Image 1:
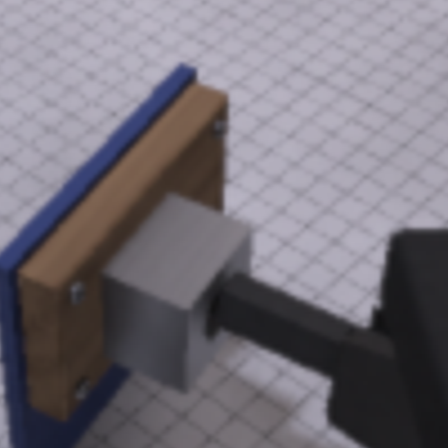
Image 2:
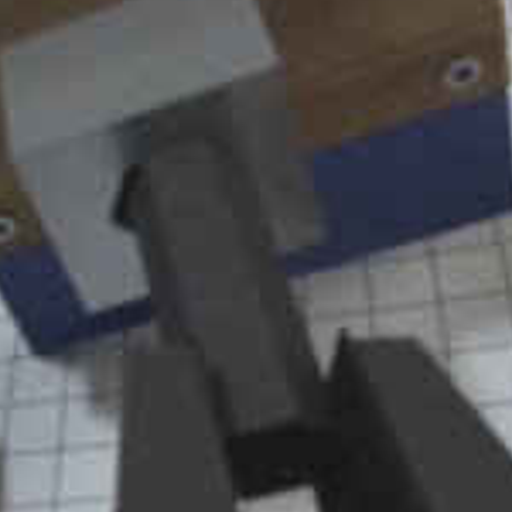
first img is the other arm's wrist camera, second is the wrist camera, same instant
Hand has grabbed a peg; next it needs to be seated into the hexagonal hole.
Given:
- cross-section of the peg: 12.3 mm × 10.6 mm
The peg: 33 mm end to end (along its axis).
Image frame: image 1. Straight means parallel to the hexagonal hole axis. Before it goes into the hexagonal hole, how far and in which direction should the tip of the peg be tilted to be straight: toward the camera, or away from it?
3° away from the camera
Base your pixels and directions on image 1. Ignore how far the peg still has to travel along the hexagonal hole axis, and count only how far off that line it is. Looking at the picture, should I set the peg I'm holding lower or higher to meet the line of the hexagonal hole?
lower
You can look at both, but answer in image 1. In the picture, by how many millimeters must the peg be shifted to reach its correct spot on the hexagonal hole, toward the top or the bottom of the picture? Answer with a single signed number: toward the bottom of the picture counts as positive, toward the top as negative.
+2.6 mm
